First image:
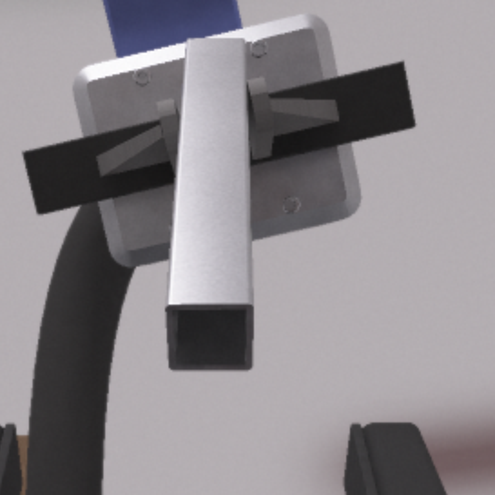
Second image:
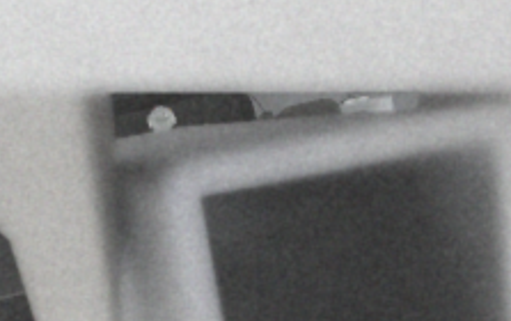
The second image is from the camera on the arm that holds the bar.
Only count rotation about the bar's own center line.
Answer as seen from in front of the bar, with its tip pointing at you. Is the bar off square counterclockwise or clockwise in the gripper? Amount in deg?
clockwise, 10°
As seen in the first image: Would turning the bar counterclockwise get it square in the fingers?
yes
